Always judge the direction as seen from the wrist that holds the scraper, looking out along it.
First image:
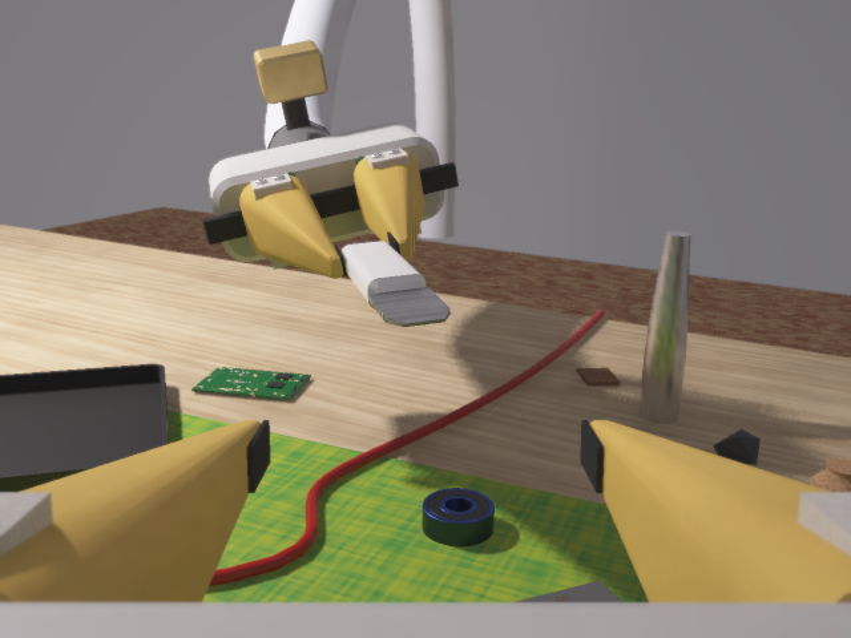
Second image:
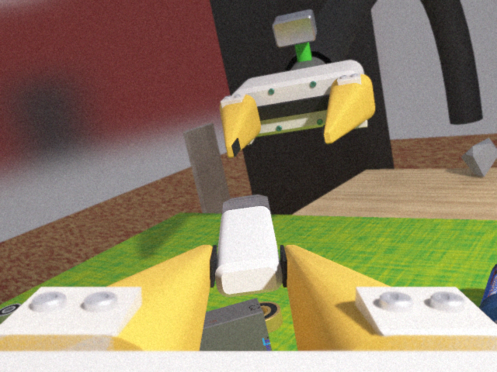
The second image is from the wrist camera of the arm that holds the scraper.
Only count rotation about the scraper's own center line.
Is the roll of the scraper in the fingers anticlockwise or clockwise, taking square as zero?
anticlockwise
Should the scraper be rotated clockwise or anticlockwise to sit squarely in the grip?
clockwise
